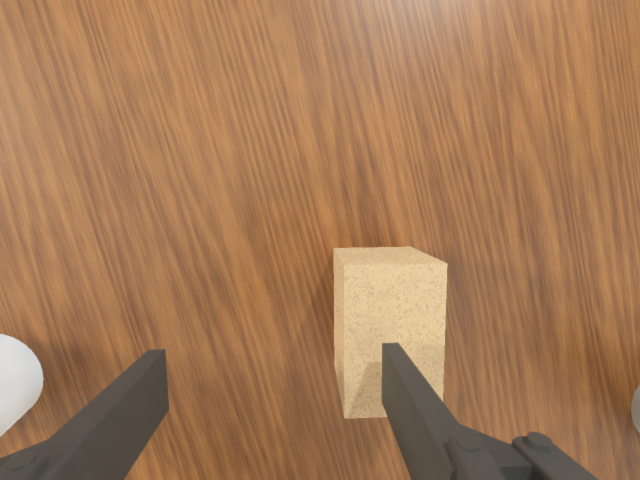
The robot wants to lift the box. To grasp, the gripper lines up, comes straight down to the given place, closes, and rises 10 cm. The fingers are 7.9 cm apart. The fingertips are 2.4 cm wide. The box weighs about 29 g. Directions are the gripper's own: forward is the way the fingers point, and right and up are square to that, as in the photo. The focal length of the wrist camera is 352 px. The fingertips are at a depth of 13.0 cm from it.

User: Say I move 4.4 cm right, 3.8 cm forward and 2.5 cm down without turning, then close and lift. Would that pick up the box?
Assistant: Yes.

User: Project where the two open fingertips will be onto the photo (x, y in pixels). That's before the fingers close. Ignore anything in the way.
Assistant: (292, 385) and (452, 380)
